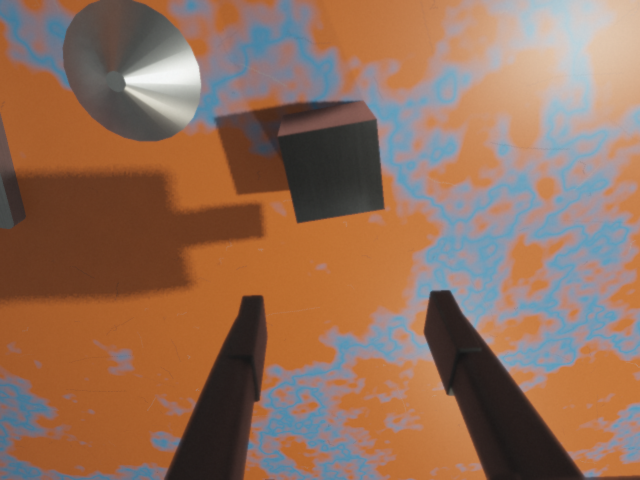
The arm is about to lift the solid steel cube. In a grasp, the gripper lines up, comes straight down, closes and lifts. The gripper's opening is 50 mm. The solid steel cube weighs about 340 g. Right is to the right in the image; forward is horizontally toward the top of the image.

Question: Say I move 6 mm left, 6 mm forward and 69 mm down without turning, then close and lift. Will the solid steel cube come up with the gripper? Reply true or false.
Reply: false

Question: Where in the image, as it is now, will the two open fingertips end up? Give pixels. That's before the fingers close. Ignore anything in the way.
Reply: (265, 205) and (373, 203)
